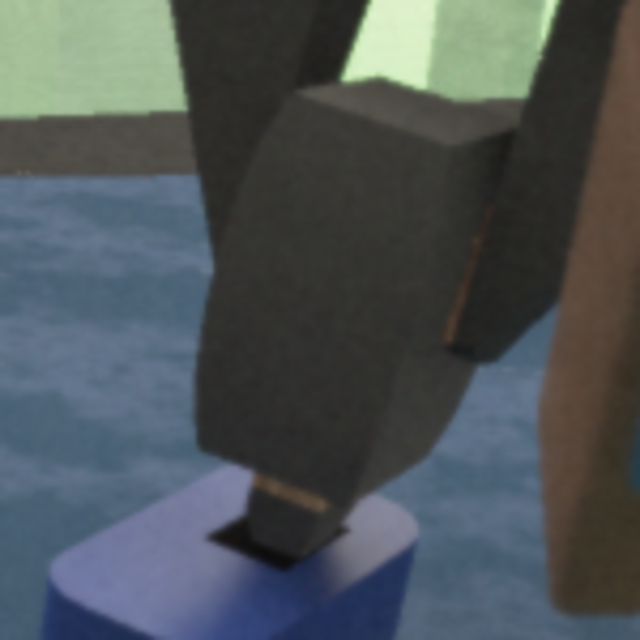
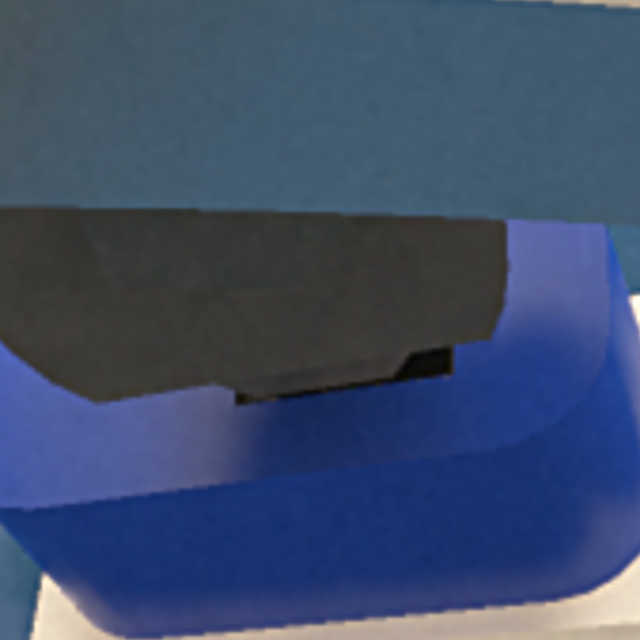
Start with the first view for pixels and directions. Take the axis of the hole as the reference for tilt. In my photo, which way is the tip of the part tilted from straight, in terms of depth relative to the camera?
Toward the camera
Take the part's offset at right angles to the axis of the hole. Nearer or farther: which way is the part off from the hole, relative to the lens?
Nearer
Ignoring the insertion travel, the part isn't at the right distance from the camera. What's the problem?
It's too close to the camera.
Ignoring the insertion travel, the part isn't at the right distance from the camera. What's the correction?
Move it farther from the camera.
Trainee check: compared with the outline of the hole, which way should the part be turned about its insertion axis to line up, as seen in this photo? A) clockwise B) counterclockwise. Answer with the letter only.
A
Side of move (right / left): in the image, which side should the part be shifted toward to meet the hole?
Left
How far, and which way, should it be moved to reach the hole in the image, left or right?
1.8 mm left
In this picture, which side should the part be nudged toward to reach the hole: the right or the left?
It should be nudged toward the left.
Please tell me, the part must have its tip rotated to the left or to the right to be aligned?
To the right.
